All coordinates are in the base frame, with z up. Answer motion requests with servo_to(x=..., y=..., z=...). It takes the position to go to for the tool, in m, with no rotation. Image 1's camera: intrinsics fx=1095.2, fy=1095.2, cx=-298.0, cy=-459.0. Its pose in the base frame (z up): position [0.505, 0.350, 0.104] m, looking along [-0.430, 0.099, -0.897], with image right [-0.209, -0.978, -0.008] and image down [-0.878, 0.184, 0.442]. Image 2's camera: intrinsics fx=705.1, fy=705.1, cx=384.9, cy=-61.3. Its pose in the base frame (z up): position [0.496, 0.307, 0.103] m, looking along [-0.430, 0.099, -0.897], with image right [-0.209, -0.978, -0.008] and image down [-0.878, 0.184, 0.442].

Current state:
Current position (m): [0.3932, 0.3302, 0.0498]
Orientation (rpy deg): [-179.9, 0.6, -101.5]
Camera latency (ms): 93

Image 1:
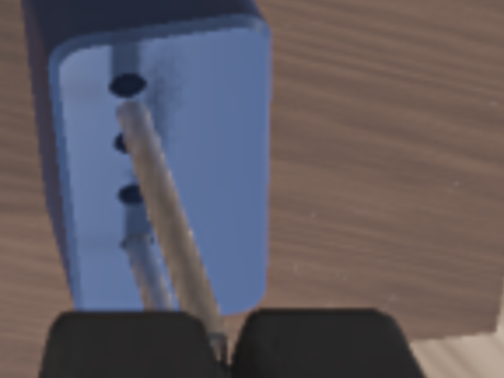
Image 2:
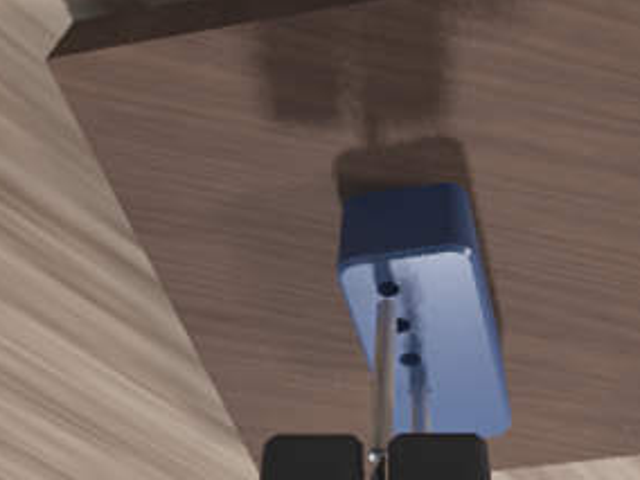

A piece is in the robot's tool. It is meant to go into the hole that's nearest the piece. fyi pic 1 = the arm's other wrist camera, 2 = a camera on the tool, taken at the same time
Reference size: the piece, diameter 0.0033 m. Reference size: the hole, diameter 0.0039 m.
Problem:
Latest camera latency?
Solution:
93 ms

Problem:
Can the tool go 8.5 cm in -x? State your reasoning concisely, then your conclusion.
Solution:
Now at [0.3932, 0.3302, 0.0498]
Move by [-0.0850, 0.0000, 0.0000]
x: 0.3932 - 0.0850 = 0.3082
y: 0.3302 + 0.0000 = 0.3302
z: 0.0498 + 0.0000 = 0.0498
So: servo_to(x=0.3082, y=0.3302, z=0.0498)

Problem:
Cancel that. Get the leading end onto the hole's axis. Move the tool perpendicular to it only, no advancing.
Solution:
servo_to(x=0.3941, y=0.3298, z=0.0498)
